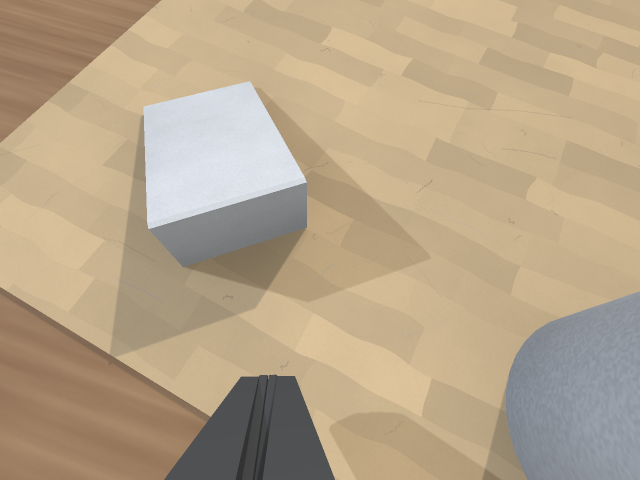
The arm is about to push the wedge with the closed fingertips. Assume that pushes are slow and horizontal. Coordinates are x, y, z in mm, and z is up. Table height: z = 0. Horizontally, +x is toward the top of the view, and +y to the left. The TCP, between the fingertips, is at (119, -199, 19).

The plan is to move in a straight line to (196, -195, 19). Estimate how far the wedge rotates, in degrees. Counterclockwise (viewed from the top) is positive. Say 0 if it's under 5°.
23

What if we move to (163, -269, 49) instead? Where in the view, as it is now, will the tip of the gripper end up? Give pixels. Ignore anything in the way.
(555, 191)

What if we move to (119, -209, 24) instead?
(309, 386)

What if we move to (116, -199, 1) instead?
(273, 400)
